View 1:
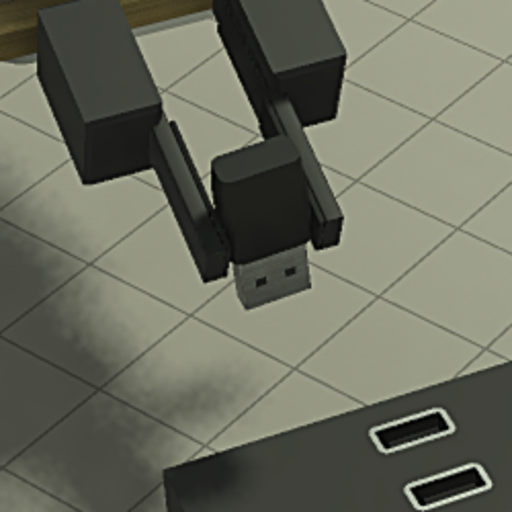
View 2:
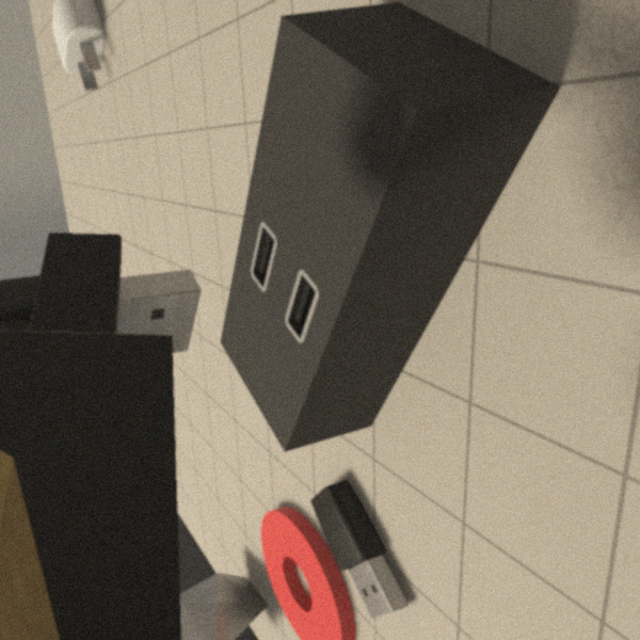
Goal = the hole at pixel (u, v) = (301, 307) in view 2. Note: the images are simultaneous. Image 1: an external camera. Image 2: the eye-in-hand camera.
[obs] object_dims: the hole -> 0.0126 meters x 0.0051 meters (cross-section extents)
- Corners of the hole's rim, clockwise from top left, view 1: (373, 432), (439, 411), (451, 429), (385, 450)
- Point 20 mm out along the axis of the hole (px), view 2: (203, 330)
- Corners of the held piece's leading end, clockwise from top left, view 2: (190, 268), (202, 289), (188, 351), (178, 330)

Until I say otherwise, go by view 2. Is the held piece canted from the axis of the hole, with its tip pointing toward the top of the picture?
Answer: No

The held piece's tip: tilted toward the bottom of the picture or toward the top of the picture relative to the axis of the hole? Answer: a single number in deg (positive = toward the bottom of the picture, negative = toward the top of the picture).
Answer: 5

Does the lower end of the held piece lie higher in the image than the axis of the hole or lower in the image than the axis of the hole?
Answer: Higher

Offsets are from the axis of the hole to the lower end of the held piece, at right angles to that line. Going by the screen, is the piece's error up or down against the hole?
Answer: The error is up on the screen.
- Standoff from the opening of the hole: 29.7 mm

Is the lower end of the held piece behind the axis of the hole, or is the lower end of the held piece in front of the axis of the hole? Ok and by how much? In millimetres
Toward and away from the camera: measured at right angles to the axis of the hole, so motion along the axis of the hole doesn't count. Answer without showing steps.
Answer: In front, 22.8 mm

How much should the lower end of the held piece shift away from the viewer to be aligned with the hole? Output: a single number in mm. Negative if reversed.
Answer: 22.8
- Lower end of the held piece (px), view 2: (189, 311)
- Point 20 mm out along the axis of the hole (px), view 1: (410, 346)
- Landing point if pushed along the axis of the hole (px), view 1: (282, 418)
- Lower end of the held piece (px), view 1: (274, 292)
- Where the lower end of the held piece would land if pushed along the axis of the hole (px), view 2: (372, 269)
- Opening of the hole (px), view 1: (412, 430)
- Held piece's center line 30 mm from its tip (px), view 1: (256, 162)
